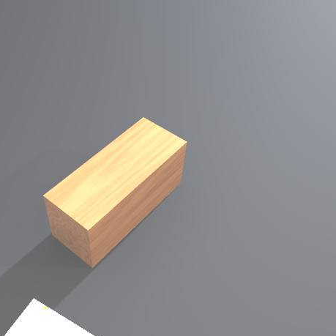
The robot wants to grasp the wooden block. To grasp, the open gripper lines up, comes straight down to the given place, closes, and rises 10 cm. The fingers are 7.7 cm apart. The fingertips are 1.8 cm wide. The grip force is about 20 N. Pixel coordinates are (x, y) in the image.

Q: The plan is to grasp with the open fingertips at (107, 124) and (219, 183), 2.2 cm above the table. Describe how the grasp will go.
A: It's held firmly, and lifts cleanly.
